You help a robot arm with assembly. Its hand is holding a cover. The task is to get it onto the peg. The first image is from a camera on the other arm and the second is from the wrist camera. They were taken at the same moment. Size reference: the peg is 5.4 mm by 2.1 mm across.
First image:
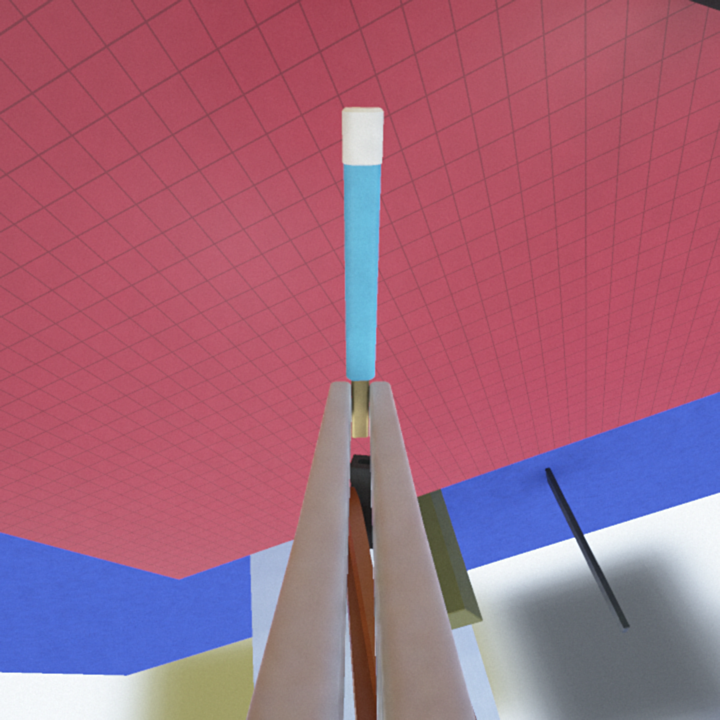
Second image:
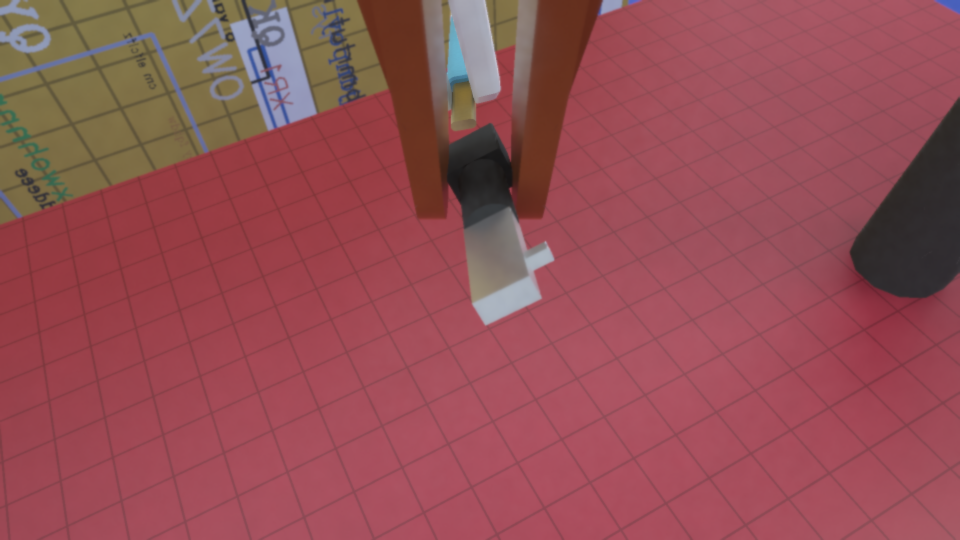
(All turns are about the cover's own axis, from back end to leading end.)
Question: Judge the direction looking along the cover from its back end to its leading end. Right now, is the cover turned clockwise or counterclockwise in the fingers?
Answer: counterclockwise
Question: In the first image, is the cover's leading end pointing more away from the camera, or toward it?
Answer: toward
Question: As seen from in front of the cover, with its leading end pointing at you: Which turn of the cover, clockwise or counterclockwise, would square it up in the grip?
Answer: counterclockwise
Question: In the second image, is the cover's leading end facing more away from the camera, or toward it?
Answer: away
